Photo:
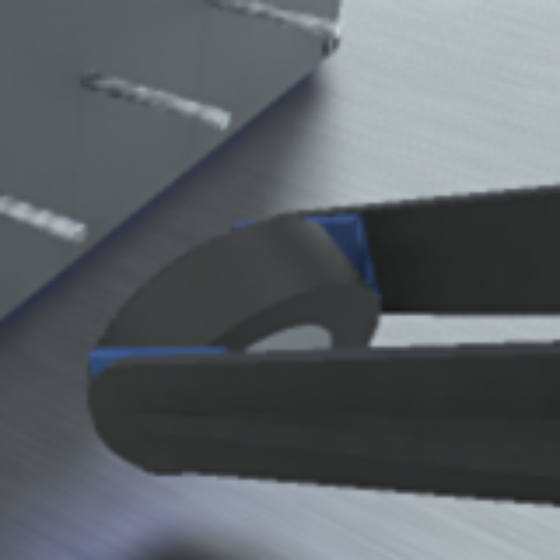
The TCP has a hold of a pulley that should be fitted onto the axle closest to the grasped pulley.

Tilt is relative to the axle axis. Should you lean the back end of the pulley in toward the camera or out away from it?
away

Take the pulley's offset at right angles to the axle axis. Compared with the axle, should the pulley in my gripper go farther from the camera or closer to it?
It should go closer to the camera.

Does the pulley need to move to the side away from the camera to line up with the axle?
No

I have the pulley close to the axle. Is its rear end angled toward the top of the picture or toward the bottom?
Bottom

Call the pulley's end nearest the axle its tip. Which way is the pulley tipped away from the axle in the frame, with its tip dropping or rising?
rising

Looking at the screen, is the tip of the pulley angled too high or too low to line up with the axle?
Too high

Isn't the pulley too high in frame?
No
